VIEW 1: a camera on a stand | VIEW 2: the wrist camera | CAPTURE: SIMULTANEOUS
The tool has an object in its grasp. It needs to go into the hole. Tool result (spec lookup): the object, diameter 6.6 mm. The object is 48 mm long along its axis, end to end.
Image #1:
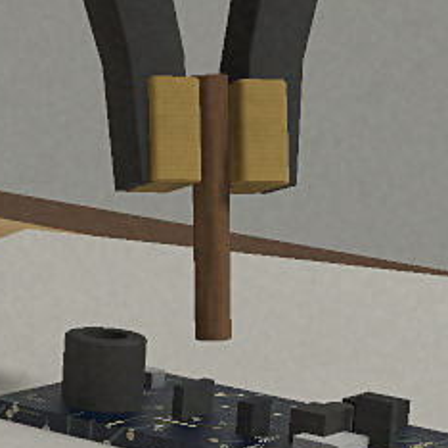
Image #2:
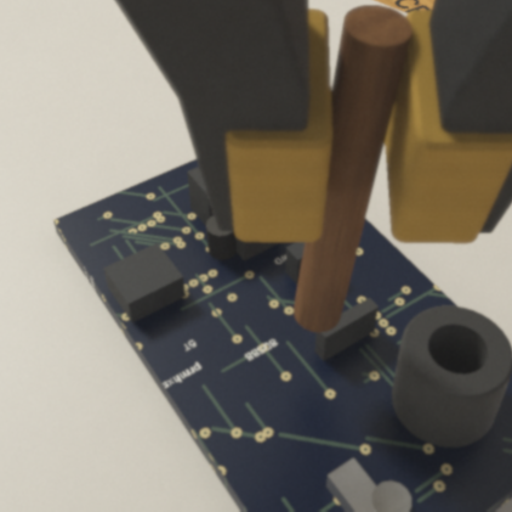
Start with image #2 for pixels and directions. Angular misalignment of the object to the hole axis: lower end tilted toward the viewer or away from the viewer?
Away

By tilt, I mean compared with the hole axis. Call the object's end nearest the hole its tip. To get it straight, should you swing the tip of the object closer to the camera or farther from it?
closer

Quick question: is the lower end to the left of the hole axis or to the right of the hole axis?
Left

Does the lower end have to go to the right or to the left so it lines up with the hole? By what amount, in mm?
19.6 mm right

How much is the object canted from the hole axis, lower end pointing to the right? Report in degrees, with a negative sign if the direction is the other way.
-5

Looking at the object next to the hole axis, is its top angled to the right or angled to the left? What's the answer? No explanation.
Right

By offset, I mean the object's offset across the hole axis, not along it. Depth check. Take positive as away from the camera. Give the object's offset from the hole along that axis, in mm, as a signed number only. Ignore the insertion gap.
+1.2

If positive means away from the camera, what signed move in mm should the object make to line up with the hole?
-1.2 mm
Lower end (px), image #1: [213, 338]
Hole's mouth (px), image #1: [106, 334]
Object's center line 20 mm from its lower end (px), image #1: [211, 229]
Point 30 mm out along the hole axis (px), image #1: [117, 171]
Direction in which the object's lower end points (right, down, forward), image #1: [0.03, 0.99, 0.16]
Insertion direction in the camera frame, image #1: [-0.06, 0.98, 0.18]
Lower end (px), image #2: [317, 312]
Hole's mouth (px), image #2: [457, 348]
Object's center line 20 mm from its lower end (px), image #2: [337, 217]
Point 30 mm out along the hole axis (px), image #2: [503, 187]
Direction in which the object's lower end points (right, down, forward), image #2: [-0.09, 0.67, 0.73]
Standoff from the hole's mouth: 0.5 mm
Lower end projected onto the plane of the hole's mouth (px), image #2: [317, 314]
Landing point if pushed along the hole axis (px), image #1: [213, 340]

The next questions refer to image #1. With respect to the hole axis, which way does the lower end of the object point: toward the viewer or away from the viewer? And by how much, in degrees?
1° toward
